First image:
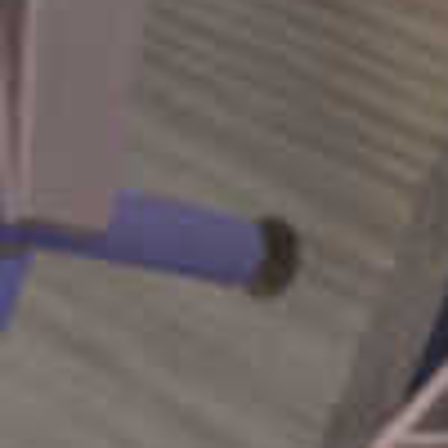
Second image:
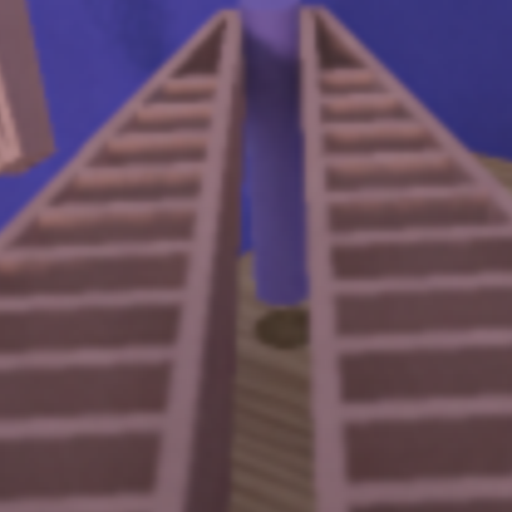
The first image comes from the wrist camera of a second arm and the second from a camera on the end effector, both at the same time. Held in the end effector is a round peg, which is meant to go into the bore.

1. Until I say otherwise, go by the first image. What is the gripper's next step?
It's lined up and straight, so push it straight in.
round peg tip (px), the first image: (237, 251)
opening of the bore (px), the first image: (267, 258)
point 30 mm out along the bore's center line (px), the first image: (80, 222)
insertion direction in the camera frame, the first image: [0.53, 0.18, 0.83]
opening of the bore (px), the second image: (289, 328)
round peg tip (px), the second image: (284, 289)
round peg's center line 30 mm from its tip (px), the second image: (273, 81)
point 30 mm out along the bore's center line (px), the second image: (277, 121)
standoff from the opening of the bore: 5.8 mm
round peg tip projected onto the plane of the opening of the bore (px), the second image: (287, 328)
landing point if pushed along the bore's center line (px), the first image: (269, 257)

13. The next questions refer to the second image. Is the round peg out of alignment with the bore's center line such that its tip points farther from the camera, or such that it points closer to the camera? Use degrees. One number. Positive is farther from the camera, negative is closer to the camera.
1
